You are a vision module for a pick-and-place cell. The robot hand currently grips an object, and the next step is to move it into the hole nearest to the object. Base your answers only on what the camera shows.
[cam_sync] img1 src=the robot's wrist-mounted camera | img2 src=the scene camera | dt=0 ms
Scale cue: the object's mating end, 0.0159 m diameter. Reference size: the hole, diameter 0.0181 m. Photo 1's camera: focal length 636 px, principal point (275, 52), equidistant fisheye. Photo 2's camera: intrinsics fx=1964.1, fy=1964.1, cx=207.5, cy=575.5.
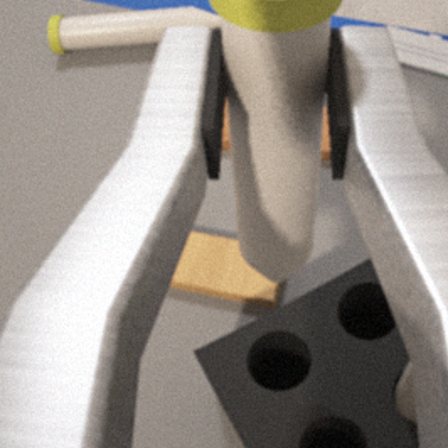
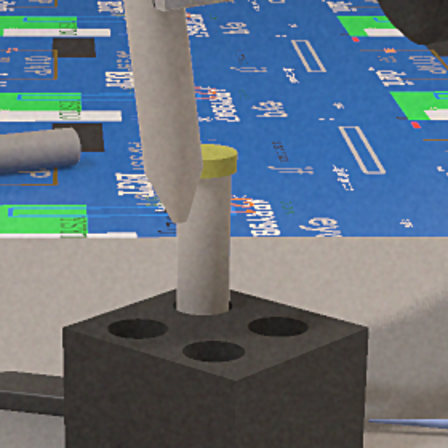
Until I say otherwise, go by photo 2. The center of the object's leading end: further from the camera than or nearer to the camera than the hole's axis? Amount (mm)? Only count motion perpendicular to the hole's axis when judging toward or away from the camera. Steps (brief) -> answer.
Photo 2: tip at (180, 221), hole at (213, 351)
Photo 1: tip at (275, 275), hole at (279, 360)
Let g be the gap along the axis, d the offset away from photo 2's camera, and s the offset to the right in photo 2
s ≈ -9.7 mm
In photo 2 it looks 35.2 mm out along the axis: 0.94 g + 0.33 d = 35.2
In photo 1 it looks 2.7 mm across the axis (right is positive): 0.86 d - 0.51 s = 2.7
Solving: g = 38.4 mm, d = -2.6 mm
Answer: 2.6 mm nearer
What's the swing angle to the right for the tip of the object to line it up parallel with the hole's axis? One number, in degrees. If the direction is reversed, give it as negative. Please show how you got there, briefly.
Tip at (180, 221)
50 mm back along its center line: (158, 36)
If it were straight, that would be at (181, 35)
The difference has a component of 23.1 px to the left
At about 3.8 px/mm, that's 23.1 / 3.8 = 6.1 mm
Its rear end leans asin(6.1 / 50) = 7° that way, so its tip points to the right
Answer: -7
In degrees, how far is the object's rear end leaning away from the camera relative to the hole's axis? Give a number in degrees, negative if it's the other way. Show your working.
Tip at (180, 221)
50 mm back along its center line: (158, 36)
If it were straight, that would be at (181, 35)
The difference has a component of 0.4 px further from the camera
At about 0.73 px/mm, that's 0.4 / 0.73 = 0.5 mm
Its rear end leans asin(0.5 / 50) = 1° that way, so its tip points nearer to the camera
Answer: 1
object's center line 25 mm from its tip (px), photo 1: (275, 214)
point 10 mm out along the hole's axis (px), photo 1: (277, 350)
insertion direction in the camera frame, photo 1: [0.05, 0.68, 0.73]
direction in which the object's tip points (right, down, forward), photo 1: [0.00, 0.76, 0.65]
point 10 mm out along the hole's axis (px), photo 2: (214, 317)
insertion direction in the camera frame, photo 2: [-0.01, 0.90, 0.44]
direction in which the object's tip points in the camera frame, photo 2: [0.11, 0.90, 0.43]
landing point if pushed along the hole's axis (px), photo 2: (179, 354)
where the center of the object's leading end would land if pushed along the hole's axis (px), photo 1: (283, 327)
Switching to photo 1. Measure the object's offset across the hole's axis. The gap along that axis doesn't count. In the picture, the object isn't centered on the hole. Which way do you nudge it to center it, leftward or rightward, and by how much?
Leftward, 2.5 mm
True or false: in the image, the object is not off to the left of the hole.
True
